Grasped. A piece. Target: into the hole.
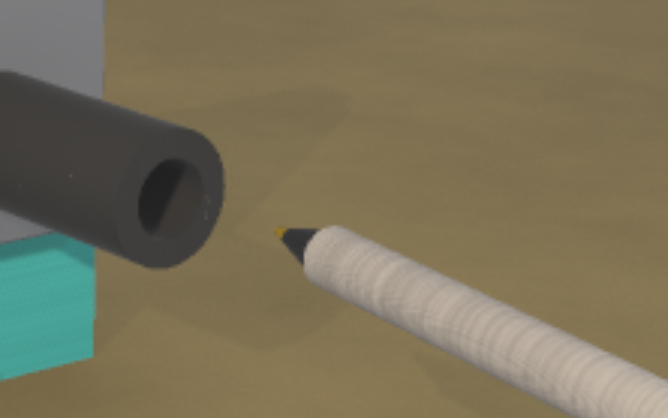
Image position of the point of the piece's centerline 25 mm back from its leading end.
(390, 286)
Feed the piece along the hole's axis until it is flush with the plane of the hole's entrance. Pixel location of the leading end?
(147, 184)
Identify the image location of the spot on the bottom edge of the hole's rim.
(156, 239)
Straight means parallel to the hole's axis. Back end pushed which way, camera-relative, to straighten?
Away from the camera.
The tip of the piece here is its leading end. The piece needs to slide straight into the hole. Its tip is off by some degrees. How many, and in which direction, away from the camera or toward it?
9 degrees, away from the camera.
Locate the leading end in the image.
(276, 230)
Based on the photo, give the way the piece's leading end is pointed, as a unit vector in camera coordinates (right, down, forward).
[-0.49, -0.35, 0.80]
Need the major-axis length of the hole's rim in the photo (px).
85
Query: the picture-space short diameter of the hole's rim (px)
61
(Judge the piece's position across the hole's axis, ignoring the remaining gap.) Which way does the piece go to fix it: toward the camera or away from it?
Away from the camera, 5.1 mm.
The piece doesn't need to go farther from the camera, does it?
Yes, it does.
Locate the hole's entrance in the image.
(170, 199)
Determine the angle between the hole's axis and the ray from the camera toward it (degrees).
43
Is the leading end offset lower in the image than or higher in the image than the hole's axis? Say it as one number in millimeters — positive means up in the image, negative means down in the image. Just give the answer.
0.8
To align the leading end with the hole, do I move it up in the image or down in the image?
down
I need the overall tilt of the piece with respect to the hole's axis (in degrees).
10
